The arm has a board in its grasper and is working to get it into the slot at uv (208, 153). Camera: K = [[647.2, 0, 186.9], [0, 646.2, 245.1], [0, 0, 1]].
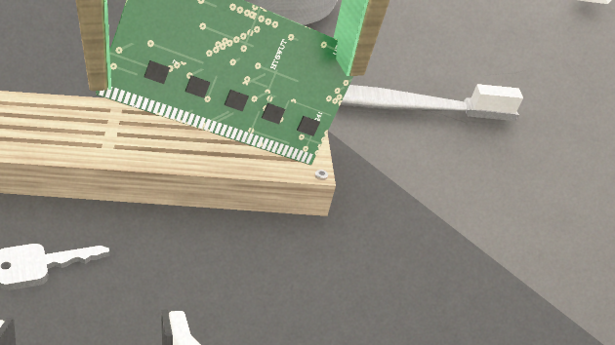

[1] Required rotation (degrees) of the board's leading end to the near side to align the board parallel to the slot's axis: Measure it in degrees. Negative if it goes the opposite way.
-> -25

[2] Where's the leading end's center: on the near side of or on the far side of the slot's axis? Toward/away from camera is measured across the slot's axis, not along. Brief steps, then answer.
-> Leading end at (210, 132), slot at (208, 153)
Gap along the axis ≈ 43.4 mm
Pushed straight in, it lands at (202, 225)
Its miss has a component of 72.1 px to the near side
Scale that way ≈ 1.64 px/mm
Offset = 72.1 / 1.64 = 44.0 mm
So: Near side

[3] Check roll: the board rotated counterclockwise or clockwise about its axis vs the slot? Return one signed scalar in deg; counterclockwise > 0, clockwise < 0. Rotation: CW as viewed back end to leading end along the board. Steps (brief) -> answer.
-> Across its leading end, its midline runs from (101, 96) to (306, 163)
Matched to the slot, that would run from (100, 90) to (313, 171)
So it's rolled about 13° counterclockwise
So: 13

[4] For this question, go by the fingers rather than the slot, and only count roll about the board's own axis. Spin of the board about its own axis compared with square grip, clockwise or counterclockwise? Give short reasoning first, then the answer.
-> Across its leading end, its midline runs from (101, 96) to (306, 163)
Square in the fingers, that would run from (100, 94) to (309, 166)
So it's rolled about 4° counterclockwise
So: Counterclockwise

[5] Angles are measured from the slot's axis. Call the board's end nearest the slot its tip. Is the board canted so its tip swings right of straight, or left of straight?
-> Left

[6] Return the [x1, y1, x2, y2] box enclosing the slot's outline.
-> [114, 144, 302, 162]

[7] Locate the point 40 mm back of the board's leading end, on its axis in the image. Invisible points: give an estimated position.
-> (259, 12)

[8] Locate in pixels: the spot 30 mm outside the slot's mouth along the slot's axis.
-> (214, 92)

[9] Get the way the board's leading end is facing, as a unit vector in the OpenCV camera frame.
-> [-0.36, 0.86, 0.35]
